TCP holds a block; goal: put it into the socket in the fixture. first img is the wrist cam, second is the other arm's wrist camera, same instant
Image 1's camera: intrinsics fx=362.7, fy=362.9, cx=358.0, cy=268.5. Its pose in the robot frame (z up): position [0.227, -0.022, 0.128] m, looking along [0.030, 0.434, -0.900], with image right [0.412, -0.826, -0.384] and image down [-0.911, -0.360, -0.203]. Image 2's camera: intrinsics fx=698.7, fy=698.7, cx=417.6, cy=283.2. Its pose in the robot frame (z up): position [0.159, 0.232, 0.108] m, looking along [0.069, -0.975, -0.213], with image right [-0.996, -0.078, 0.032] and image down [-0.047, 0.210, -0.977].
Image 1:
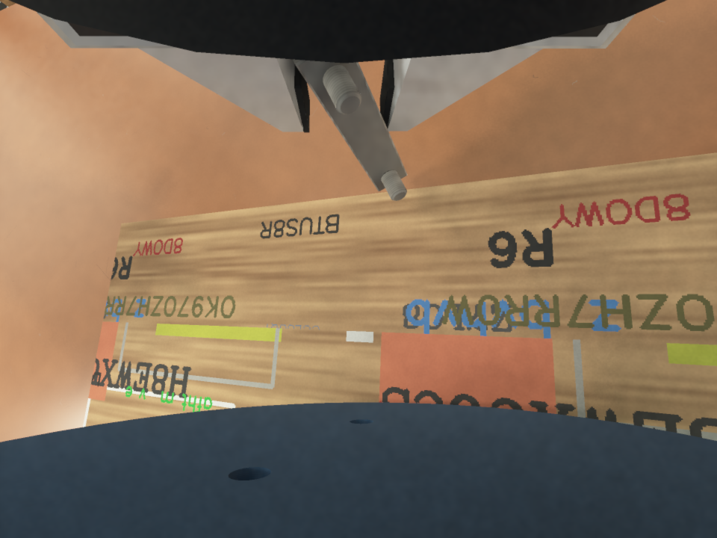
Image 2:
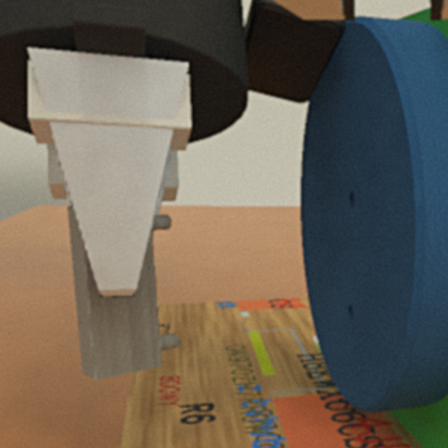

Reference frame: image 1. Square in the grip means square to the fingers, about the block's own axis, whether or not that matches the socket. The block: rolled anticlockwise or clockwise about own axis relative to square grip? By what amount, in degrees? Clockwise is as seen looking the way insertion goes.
Clockwise, 22.1°
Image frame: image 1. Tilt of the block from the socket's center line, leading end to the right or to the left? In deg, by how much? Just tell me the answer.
Right, 21.7°
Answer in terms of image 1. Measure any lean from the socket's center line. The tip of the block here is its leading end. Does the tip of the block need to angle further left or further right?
Further left
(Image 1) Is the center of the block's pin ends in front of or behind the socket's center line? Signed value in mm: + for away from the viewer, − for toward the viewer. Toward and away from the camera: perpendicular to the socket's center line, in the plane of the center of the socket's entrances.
+3.1
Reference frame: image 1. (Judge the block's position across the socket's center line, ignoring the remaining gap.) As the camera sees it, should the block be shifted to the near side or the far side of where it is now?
the near side
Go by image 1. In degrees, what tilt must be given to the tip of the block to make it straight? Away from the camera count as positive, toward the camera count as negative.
+9.3°
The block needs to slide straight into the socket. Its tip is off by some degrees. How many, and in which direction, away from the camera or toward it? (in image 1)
9.3 degrees, toward the camera.
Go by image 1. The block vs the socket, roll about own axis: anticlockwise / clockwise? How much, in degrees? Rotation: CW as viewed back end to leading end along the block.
Anticlockwise, 3.7°
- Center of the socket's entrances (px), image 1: (320, 440)
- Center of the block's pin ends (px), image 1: (380, 160)
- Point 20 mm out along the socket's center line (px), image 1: (322, 327)
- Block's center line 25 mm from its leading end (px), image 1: (339, 84)
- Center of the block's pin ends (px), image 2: (172, 281)
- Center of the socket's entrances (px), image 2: (351, 256)
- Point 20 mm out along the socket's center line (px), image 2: (292, 259)
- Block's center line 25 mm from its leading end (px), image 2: (94, 292)
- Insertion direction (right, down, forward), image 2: [0.92, -0.05, 0.38]
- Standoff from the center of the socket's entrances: 56.9 mm
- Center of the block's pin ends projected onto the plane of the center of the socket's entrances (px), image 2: (342, 273)
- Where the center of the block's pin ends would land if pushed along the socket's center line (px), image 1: (388, 435)
